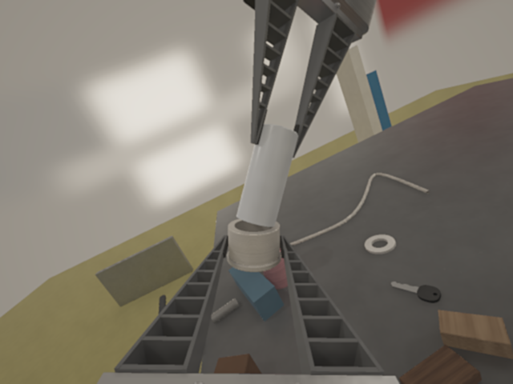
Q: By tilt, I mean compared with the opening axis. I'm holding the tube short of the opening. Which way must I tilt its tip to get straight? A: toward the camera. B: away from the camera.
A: B
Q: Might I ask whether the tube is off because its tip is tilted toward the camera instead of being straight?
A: Yes
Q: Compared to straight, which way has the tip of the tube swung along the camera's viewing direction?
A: Toward the camera
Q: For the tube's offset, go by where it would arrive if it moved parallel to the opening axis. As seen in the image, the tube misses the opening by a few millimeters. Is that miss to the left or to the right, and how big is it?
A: To the right, 1 mm
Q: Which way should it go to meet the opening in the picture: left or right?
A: Left
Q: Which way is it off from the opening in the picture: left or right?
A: Right
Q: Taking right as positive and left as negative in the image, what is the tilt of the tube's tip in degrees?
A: -15°
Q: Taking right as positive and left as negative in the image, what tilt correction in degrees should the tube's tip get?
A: 15°
